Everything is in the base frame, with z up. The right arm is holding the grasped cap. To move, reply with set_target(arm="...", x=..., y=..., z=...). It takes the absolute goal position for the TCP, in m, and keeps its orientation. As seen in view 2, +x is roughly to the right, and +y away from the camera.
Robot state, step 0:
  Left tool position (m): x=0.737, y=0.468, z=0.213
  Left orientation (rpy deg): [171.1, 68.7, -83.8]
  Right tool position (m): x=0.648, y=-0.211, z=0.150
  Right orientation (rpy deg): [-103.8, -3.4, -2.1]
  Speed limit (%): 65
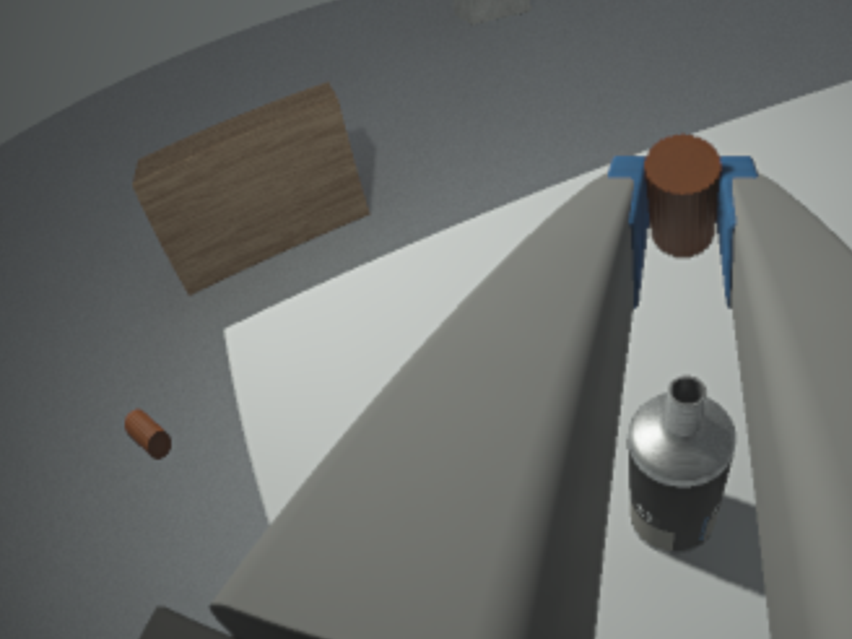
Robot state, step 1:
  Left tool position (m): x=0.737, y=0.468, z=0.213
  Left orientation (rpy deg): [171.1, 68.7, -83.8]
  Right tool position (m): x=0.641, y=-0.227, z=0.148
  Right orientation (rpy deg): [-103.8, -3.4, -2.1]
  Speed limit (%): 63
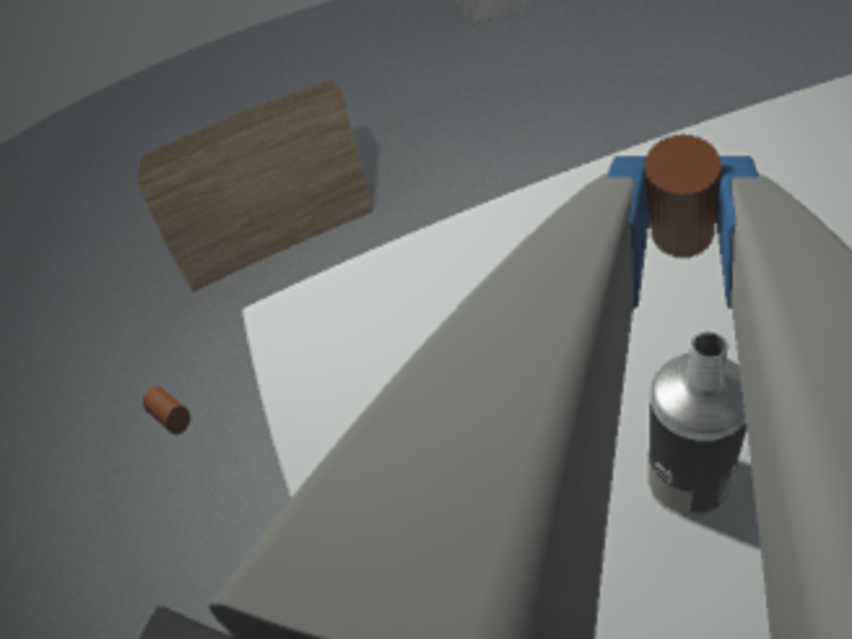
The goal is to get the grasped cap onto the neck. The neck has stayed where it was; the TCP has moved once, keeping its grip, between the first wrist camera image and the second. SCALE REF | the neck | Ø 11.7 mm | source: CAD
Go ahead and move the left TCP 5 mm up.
set_target(arm="left", x=0.737, y=0.468, z=0.218)
